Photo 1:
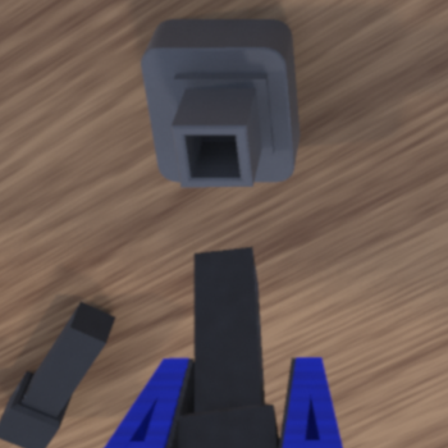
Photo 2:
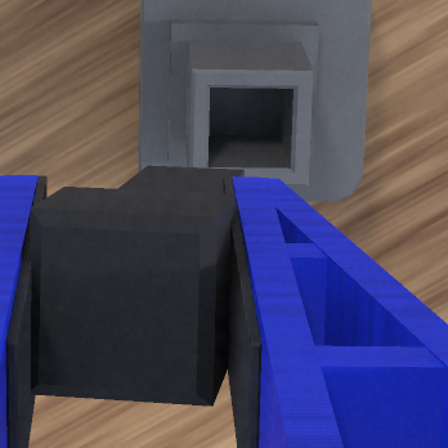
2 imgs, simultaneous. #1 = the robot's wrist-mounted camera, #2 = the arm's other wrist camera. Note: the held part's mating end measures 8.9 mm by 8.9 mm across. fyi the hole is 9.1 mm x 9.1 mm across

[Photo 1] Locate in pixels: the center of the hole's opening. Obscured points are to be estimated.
(212, 158)

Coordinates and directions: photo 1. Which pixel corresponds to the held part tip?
(226, 268)

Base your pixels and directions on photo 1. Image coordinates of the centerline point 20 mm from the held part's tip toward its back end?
(230, 376)

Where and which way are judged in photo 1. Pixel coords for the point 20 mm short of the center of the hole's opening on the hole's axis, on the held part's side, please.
(192, 224)

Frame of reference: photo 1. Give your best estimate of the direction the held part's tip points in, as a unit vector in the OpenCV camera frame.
[-0.16, -0.69, 0.71]

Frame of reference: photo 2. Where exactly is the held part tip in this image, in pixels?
(194, 216)

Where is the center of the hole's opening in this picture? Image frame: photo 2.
(250, 129)

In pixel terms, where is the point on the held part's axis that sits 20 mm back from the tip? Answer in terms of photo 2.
(164, 252)

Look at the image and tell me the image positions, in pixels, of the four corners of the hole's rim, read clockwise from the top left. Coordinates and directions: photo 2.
(210, 88), (294, 89), (290, 169), (208, 168)

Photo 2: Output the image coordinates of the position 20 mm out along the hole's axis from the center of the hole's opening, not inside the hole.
(264, 188)

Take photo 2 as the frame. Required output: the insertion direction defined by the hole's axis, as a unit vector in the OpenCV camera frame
[0.01, -0.24, 0.97]

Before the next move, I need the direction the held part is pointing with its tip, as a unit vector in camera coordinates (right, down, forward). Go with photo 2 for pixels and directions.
[0.16, -0.04, 0.99]

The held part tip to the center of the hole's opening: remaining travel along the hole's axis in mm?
30 mm

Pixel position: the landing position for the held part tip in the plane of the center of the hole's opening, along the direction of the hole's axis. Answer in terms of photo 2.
(185, 121)

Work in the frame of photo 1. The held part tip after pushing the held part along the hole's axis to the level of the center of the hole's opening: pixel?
(253, 161)

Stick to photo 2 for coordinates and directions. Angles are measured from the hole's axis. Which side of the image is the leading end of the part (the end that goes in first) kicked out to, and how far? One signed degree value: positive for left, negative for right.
-7°

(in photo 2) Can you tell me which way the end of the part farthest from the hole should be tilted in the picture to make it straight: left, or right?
Right

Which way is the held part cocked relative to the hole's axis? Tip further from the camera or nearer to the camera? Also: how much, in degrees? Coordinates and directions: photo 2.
13° further

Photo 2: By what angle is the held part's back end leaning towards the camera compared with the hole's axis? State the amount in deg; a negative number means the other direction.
13

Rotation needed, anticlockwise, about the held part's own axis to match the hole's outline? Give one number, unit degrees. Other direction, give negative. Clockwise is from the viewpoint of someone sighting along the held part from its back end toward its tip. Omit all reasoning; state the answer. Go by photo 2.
0

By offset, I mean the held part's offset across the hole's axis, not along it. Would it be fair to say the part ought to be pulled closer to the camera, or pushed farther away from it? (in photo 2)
pushed

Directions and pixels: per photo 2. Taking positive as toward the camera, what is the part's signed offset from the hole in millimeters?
+2 mm
